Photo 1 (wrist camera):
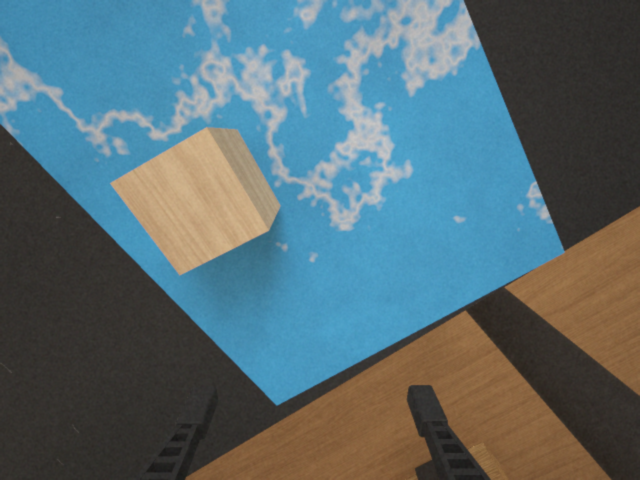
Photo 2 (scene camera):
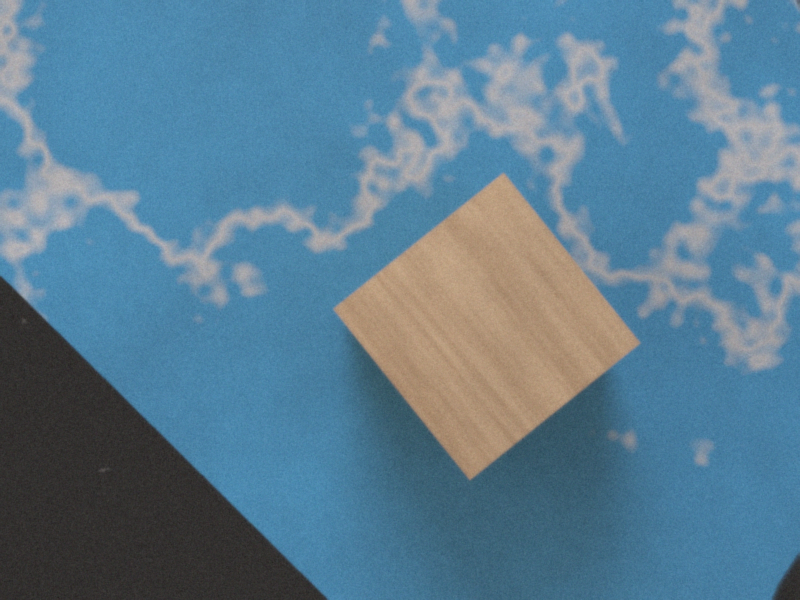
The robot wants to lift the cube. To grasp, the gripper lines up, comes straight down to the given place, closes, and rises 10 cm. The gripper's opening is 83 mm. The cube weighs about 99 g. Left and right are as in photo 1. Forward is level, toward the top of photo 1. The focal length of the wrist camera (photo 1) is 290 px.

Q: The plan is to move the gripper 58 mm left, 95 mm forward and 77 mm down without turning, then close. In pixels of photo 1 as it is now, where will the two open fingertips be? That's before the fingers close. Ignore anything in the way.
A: [137, 154] and [283, 156]

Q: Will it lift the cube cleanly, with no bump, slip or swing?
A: No
